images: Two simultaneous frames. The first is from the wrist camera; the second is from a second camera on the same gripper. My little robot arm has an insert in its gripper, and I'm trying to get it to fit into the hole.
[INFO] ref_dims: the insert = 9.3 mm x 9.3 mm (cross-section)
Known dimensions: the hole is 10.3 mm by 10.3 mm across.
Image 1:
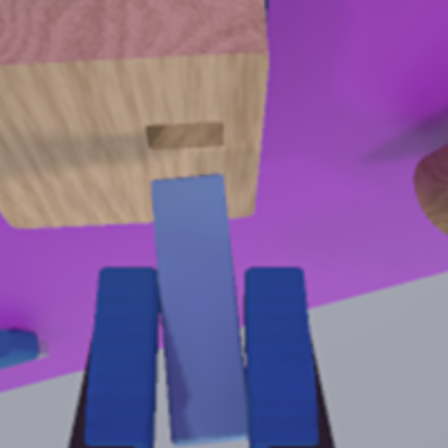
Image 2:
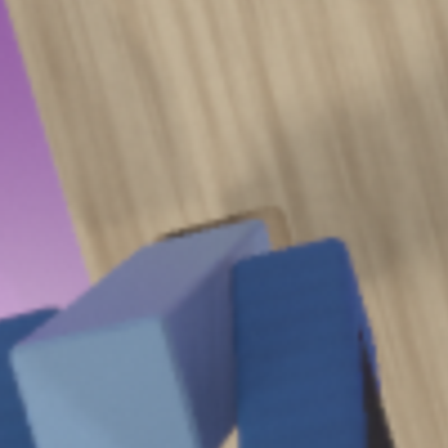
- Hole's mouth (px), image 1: (185, 136)
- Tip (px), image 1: (187, 186)
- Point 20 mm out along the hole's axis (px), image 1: (191, 290)
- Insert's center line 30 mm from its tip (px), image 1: (210, 435)
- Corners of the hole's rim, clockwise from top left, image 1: (143, 125), (224, 121), (224, 146), (149, 150)
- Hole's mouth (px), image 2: (233, 288)
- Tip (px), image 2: (217, 295)
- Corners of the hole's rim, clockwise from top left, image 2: (146, 238), (281, 201), (320, 338), (185, 371)
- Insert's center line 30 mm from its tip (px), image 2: (109, 409)
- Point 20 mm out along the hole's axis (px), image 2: (188, 348)
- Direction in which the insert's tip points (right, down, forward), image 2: [0.22, -0.27, 0.94]
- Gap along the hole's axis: 6.5 mm
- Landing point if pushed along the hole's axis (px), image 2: (230, 278)
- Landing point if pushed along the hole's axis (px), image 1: (185, 138)
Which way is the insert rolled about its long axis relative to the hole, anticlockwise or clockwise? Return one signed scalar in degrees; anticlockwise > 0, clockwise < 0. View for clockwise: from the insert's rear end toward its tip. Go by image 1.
-1
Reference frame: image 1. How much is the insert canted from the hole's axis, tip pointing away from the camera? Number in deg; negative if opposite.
0
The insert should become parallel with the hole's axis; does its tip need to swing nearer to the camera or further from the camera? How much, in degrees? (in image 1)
0°
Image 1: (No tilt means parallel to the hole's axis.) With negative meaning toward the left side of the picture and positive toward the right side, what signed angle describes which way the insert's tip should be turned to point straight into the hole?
+3°
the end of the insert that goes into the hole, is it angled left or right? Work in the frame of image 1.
left
